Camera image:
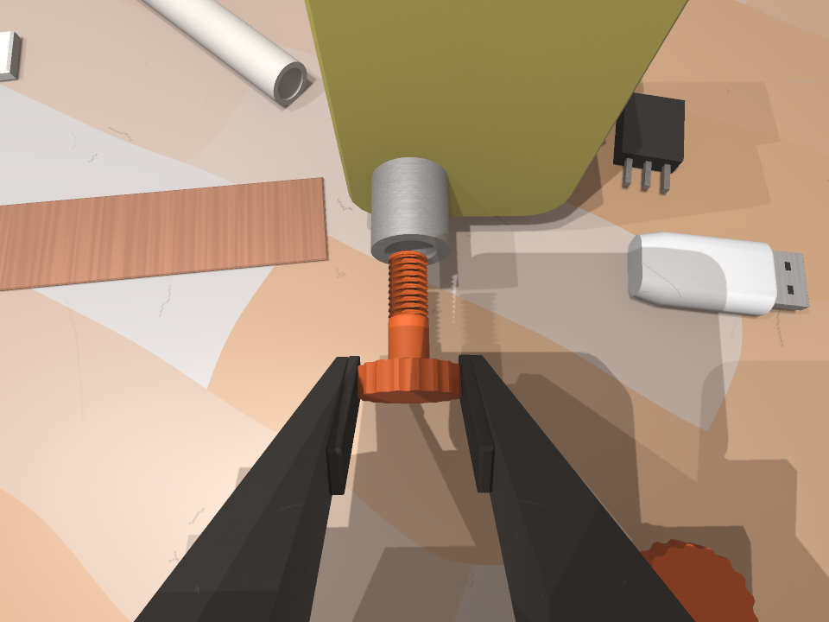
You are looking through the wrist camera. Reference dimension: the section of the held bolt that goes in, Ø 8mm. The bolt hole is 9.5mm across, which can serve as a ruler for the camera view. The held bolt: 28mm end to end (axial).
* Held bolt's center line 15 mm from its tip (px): x=408, y=330

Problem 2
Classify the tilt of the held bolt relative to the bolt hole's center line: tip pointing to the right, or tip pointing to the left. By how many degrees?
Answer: 0 deg
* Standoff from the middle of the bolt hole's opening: 1.6 mm
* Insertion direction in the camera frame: [-0.01, -0.95, 0.30]
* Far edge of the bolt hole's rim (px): x=410, y=261
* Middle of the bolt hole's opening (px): x=410, y=251
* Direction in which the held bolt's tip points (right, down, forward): [-0.01, -0.96, 0.30]
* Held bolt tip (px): x=407, y=258
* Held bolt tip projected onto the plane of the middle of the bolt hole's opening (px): x=407, y=250
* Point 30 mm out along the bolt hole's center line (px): x=412, y=402

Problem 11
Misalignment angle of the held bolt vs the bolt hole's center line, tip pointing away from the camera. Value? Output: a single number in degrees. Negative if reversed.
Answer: 0
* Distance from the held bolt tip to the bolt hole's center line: 0.7 mm
